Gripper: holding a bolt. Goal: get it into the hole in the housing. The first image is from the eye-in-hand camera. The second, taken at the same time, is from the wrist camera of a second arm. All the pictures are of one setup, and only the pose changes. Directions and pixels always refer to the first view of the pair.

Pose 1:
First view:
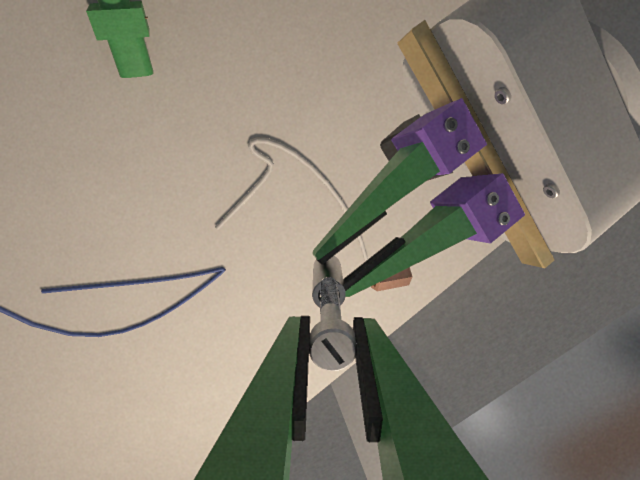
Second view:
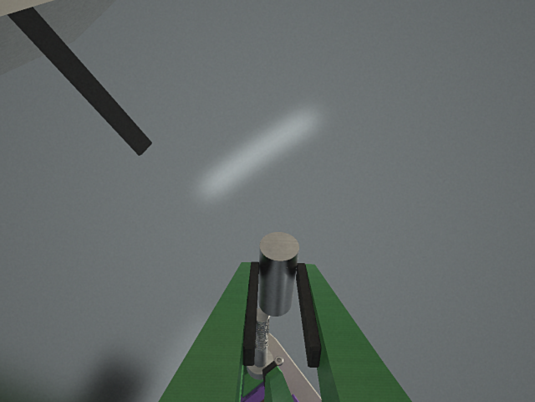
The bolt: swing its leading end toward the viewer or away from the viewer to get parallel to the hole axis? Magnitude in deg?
0°
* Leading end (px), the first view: [328, 284]
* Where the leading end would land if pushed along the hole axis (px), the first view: [328, 280]
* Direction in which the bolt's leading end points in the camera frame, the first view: [-0.01, -0.28, 0.96]

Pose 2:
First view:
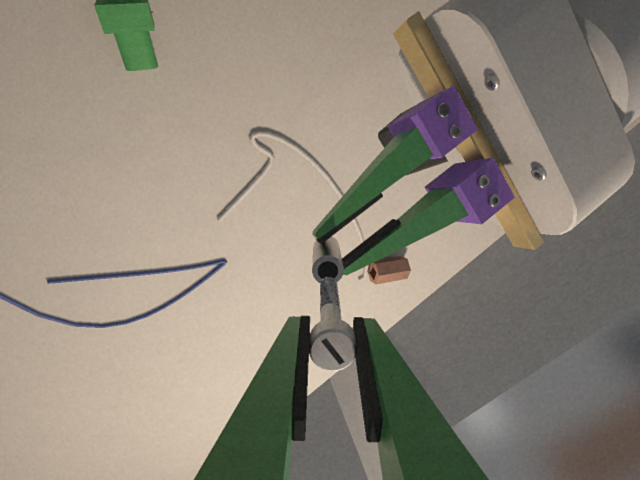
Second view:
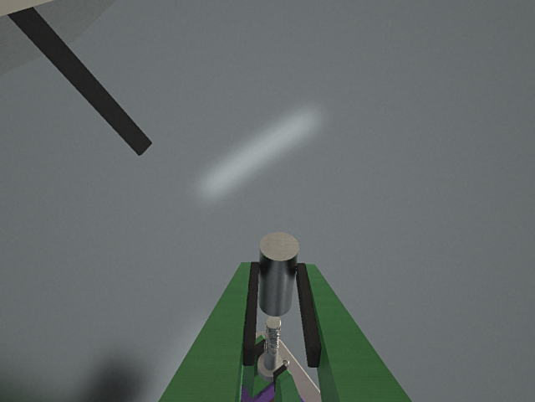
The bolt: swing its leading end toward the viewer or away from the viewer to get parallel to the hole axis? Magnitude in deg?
0°
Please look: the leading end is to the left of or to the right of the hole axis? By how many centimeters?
0.00 cm
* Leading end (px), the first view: [328, 284]
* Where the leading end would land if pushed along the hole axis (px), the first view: [327, 271]
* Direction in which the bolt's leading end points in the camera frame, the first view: [-0.01, -0.28, 0.96]
